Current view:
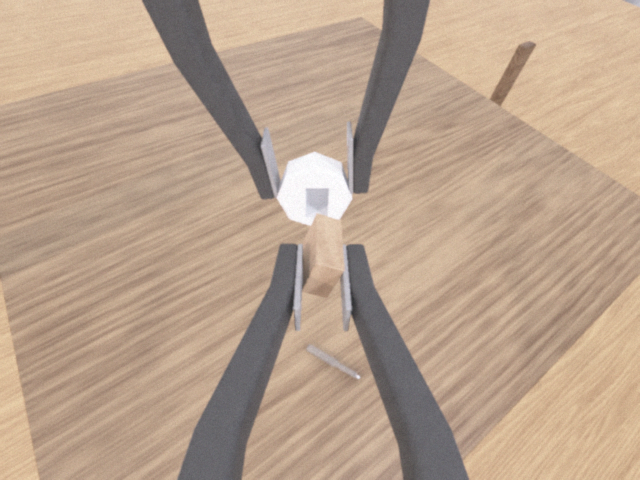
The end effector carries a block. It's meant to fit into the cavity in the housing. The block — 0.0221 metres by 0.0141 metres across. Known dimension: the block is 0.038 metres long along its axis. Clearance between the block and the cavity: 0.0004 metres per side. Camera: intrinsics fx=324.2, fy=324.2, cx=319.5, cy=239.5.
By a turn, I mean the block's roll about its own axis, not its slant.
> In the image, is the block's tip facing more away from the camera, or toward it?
Away

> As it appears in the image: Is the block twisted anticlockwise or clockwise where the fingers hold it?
Clockwise

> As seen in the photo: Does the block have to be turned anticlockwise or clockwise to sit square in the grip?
Anticlockwise
